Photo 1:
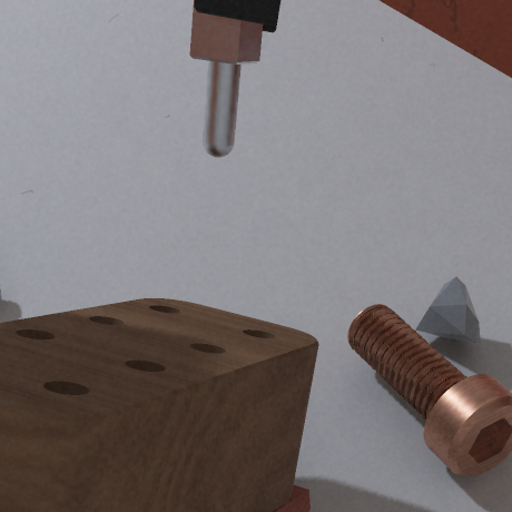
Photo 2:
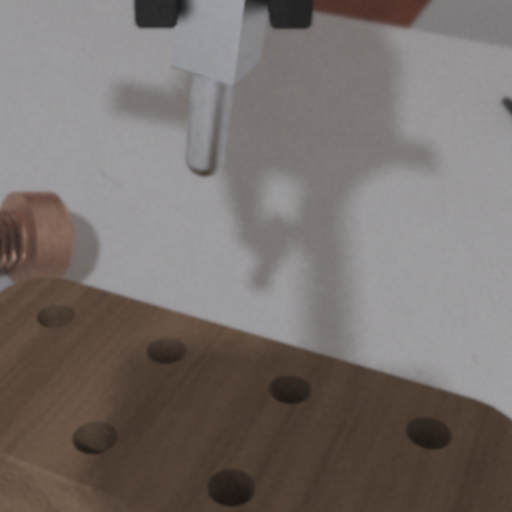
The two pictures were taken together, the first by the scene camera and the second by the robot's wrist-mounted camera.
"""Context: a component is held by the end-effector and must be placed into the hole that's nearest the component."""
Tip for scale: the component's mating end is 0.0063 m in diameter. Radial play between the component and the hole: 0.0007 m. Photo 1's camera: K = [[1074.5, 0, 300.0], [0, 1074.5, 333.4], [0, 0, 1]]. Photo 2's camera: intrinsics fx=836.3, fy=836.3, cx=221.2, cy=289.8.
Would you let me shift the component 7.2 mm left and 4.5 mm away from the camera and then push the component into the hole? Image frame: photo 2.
Not yet. Swing the component's back end 6.1 deg left and 4.4 deg away from the camera, pivoting on its tip. Then make that move, and push it straight in.
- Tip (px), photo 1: (217, 157)
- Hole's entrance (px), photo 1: (208, 348)
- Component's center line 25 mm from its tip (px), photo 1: (227, 24)
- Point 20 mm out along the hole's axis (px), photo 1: (223, 254)
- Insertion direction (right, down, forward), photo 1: [-0.17, 0.96, 0.20]
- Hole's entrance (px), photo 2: (166, 350)
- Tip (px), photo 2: (202, 173)
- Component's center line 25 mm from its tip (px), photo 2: (220, 20)
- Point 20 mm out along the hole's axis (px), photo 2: (162, 263)
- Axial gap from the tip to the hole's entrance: 39.8 mm
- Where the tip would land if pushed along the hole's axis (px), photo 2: (205, 364)
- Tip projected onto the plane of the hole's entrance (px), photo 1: (186, 353)
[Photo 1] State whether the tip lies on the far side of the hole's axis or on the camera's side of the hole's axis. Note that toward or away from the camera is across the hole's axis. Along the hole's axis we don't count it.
Camera's side
